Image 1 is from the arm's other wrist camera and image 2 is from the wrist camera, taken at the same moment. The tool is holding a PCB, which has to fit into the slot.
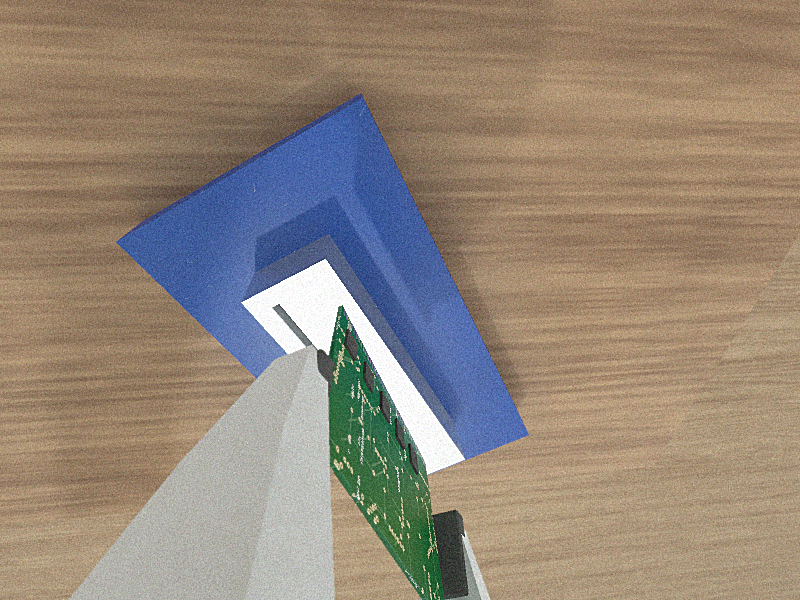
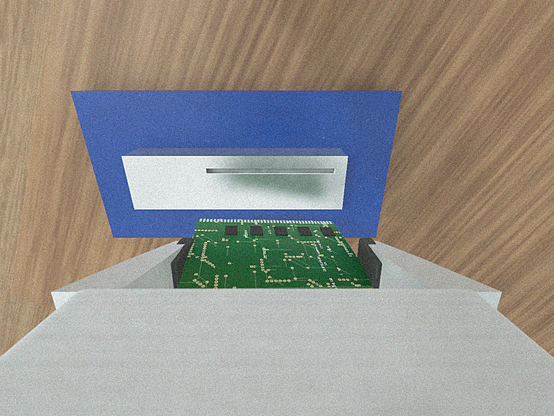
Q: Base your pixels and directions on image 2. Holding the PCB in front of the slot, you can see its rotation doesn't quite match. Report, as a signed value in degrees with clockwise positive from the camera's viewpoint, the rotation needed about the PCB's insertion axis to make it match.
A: -5 degrees
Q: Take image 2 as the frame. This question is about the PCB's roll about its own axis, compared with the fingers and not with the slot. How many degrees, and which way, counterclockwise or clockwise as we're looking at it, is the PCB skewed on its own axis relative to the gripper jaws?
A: 5 degrees clockwise
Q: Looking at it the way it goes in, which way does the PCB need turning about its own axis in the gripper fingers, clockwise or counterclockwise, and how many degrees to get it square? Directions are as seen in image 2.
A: 5° counterclockwise
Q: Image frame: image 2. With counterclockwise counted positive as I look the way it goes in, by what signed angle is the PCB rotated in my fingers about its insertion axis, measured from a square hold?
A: -5°
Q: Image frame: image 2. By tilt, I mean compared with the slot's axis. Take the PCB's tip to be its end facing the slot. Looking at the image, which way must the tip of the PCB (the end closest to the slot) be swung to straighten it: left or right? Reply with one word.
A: right
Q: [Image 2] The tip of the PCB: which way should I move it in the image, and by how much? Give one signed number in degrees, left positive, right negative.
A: -8°
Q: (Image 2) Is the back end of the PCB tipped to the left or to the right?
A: right
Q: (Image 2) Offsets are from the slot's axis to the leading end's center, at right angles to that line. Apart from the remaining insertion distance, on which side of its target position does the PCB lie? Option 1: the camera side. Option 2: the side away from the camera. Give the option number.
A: 2
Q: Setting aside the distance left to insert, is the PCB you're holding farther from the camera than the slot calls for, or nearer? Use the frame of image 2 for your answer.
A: Farther
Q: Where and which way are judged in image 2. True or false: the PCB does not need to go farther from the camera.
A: True
